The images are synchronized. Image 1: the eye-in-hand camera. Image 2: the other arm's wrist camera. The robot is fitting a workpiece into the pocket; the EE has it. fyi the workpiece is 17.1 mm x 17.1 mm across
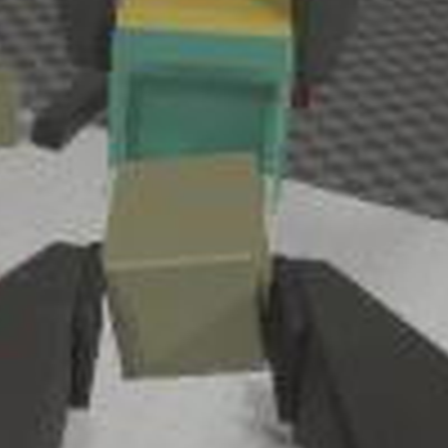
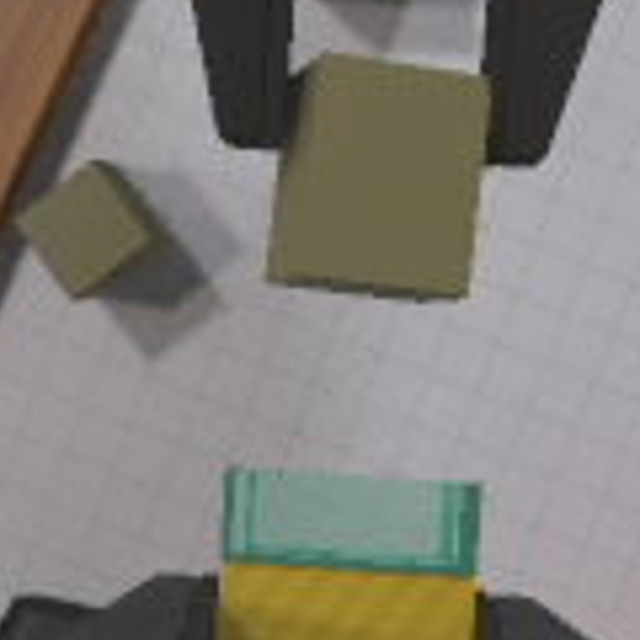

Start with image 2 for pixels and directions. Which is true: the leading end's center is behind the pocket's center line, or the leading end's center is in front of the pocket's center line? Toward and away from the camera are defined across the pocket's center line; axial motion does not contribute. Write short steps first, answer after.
Image 2: leading end at [362, 291], pocket at [351, 476]
Image 1: leading end at [196, 212], pocket at [197, 139]
Let g be the gap along the axis, d the offset away from image 2's camera, and s the offset to the right in image 2
s ≈ -0.1 mm
In image 2 it looks 18.4 mm out along the axis: 1.0 g - 0.01 d = 18.4
In image 1 it looks 9.2 mm out along the axis: 0.57 g + 0.82 d - 0.05 s = 9.2
Solving: g = 18.4 mm, d = -1.6 mm
Answer: In front
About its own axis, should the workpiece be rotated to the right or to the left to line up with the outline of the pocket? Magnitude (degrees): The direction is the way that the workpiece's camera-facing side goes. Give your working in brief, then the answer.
Across its leading end, its midline runs from [278, 281] to [444, 302]
Matched to the pocket, that would run from [277, 282] to [447, 301]
So it's rolled about 12° to the right
Answer: Left, 12°
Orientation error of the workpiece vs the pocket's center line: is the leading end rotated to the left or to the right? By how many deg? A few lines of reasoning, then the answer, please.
Leading end at [362, 291]
20 mm back along its center line: [384, 94]
If it were straight, that would be at [375, 95]
The difference has a component of 8.9 px to the right
At about 9.95 px/mm, that's 8.9 / 9.95 = 0.9 mm
Its tail end leans asin(0.9 / 20) = 3° that way, so its leading end points to the left
Answer: Left, 3°
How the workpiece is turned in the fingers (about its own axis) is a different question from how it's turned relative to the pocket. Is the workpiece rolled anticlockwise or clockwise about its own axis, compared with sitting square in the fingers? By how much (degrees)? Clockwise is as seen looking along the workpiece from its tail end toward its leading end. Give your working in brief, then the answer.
Across its leading end, its midline runs from [278, 281] to [444, 302]
Square in the fingers, that would run from [277, 282] to [447, 301]
So it's rolled about 12° anticlockwise
Answer: Anticlockwise, 12°
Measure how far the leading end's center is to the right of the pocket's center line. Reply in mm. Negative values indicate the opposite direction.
-0.1
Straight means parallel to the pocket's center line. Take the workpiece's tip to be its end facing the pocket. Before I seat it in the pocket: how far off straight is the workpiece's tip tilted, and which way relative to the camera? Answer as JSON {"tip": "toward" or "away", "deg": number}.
{"tip": "away", "deg": 3}
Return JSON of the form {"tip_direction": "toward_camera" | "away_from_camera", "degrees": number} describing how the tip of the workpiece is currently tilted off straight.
{"tip_direction": "away_from_camera", "degrees": 3}
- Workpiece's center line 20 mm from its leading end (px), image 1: [185, 310]
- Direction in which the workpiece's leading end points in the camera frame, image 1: [0.07, -0.55, 0.83]
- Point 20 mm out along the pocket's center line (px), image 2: [364, 277]
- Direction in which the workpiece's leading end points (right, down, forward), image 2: [-0.11, 0.99, 0.05]
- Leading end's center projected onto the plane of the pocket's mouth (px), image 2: [350, 475]
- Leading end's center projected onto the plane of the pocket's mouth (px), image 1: [199, 129]
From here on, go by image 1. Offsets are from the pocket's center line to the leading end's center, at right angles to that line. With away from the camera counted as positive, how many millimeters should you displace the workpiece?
1.7 mm
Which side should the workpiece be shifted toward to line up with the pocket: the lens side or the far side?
the far side
